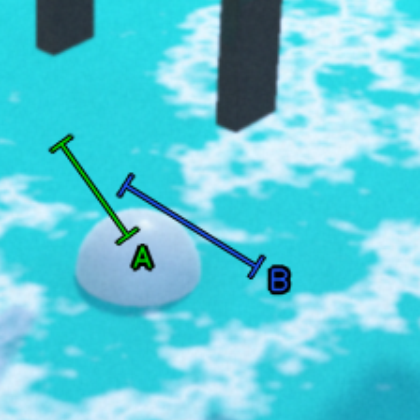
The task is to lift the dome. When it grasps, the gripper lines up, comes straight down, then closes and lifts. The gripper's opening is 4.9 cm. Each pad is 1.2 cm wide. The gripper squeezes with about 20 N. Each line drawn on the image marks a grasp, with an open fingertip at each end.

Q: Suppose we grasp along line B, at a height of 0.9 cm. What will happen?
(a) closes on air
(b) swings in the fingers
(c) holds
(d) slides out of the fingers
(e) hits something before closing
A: d
